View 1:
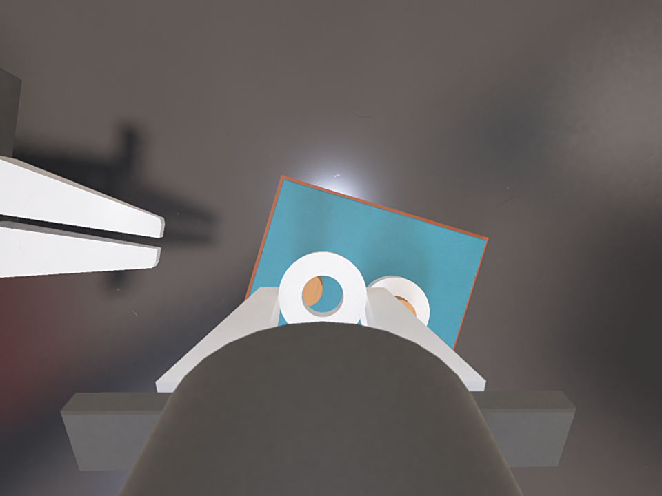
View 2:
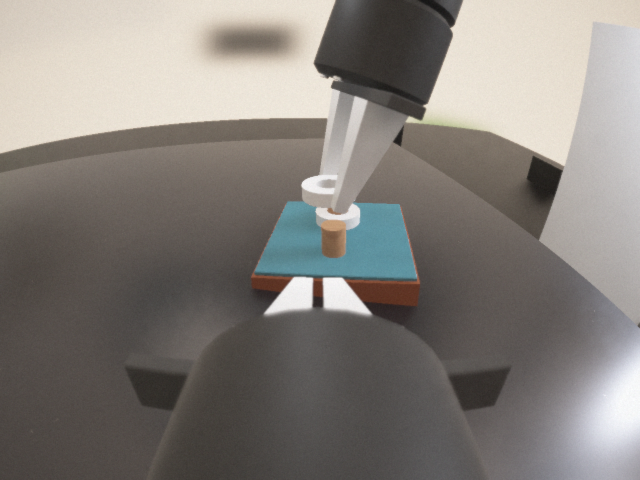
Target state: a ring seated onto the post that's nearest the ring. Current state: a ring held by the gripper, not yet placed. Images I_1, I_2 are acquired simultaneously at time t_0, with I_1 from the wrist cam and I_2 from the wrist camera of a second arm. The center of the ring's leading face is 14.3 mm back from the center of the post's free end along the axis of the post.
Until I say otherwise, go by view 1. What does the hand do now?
Move the ring 7.3 mm left and 0.8 mm toward the bottom of the picture. Then guide it straight on.
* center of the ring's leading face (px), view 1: (322, 292)
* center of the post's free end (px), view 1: (304, 289)
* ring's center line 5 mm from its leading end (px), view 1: (322, 294)
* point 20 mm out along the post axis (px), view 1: (302, 297)
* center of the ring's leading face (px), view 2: (329, 197)
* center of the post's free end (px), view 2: (333, 224)
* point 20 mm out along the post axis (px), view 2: (333, 192)
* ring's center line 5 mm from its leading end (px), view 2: (329, 189)
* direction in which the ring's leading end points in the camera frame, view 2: [0.02, 0.86, 0.51]
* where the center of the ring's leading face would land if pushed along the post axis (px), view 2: (329, 219)
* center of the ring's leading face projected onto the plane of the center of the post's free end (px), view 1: (322, 287)
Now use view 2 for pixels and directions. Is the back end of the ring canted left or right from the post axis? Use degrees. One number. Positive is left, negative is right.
0.0
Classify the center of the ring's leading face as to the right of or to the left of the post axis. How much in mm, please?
2.3 mm left
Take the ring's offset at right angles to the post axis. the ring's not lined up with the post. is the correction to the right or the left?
to the right
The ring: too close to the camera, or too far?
Too far
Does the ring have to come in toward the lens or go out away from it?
in
